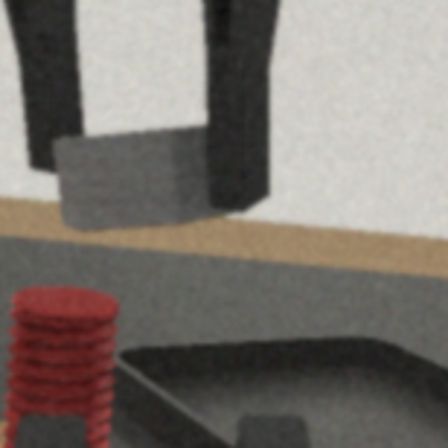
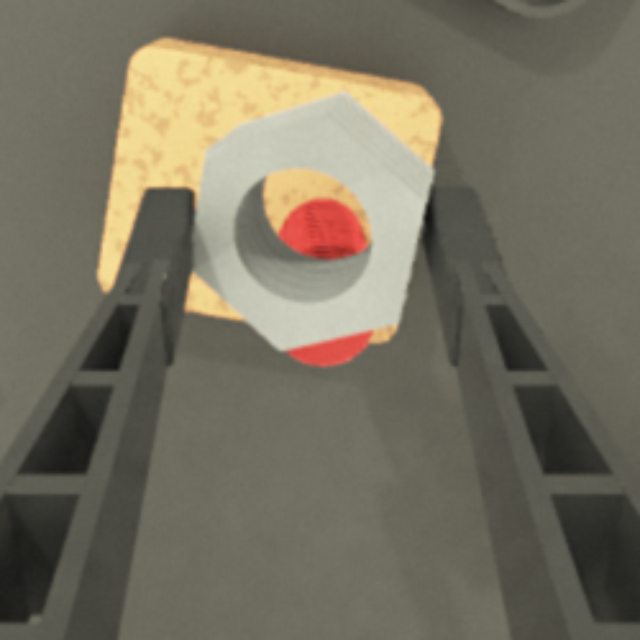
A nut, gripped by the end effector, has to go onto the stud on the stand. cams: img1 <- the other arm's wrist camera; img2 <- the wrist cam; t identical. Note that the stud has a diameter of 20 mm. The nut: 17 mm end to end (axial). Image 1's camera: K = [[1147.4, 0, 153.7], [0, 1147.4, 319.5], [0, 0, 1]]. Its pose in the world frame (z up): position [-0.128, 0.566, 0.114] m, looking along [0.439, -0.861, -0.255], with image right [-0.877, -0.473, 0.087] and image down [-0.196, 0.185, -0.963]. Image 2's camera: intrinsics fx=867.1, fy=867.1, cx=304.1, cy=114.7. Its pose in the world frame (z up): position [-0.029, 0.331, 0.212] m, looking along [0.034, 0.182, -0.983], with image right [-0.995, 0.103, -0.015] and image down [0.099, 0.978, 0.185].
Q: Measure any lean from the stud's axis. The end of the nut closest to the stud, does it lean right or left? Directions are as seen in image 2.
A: It leans right.
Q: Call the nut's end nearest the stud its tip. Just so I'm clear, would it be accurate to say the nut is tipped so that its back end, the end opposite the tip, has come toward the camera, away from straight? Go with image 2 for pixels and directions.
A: No
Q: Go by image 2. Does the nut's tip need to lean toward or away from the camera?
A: It needs to lean away from the camera.
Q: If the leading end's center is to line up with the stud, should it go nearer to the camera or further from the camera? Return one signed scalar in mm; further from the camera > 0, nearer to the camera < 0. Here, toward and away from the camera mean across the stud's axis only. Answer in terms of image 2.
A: 25.4
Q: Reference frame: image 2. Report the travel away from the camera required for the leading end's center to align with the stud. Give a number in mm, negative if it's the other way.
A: 25.4
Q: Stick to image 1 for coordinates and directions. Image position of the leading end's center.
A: x=152, y=219
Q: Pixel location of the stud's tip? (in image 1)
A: x=66, y=298
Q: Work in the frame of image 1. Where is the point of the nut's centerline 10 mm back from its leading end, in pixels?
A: x=147, y=167
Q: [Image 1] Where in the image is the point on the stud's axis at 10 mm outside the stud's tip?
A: x=69, y=243
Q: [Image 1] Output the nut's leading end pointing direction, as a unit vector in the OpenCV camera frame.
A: [0.10, 0.98, 0.17]
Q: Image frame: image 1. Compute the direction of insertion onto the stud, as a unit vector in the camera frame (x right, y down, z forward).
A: [-0.09, 0.96, 0.26]
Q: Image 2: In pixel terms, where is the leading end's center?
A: x=324, y=200
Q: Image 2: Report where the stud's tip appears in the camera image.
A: x=323, y=317
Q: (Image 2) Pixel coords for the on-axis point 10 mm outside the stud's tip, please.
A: x=323, y=342
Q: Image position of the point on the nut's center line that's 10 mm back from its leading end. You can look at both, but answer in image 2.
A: x=311, y=220
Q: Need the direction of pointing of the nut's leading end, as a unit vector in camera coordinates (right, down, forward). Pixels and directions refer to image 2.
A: [0.22, -0.21, 0.95]
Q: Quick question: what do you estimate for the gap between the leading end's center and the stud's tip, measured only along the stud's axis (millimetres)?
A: 11.9
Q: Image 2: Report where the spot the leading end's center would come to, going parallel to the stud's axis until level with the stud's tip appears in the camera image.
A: x=324, y=181
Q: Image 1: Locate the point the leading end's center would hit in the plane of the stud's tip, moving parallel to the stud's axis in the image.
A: x=146, y=279
